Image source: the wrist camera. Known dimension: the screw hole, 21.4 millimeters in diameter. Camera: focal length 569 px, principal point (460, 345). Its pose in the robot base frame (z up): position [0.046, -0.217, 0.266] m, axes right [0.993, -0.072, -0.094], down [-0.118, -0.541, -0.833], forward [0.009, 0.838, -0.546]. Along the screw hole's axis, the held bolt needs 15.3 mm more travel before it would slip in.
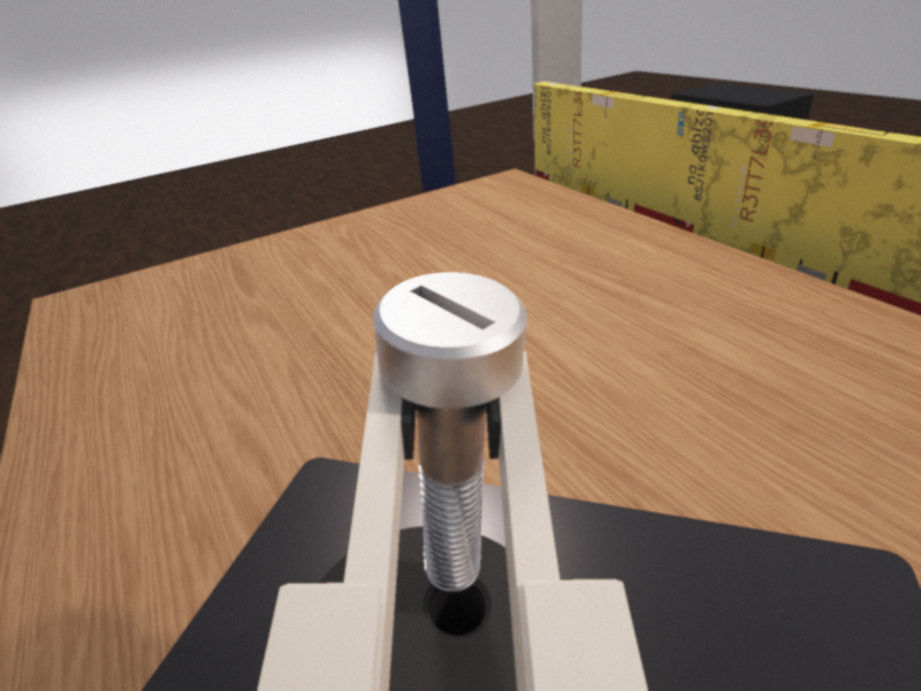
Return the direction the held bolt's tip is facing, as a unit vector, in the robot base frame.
[-0.09, 0.05, -0.99]
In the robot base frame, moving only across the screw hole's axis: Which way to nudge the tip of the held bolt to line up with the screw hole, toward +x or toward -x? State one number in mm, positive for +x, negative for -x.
1.3
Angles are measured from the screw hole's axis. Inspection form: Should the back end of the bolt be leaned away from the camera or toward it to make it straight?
The back end should be leaned 3° toward the camera.
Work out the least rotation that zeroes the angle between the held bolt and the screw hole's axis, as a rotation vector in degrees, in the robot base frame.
[3, 0, 0]
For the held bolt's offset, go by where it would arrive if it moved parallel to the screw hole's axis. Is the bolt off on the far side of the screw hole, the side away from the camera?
Yes
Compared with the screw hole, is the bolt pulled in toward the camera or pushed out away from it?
Pushed out
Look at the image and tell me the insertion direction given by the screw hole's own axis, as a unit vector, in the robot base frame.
[-0.09, 0.09, -0.99]
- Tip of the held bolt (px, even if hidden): (452, 567)
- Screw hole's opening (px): (457, 603)
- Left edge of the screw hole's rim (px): (428, 604)
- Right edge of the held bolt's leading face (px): (477, 567)
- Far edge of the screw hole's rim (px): (457, 576)
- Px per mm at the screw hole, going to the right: 2.7
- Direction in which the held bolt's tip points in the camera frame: [0.00, 0.81, 0.58]
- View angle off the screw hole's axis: 27°
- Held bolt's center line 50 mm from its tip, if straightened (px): (451, 478)
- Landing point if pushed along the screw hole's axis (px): (452, 590)
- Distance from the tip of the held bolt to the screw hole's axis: 5.6 mm
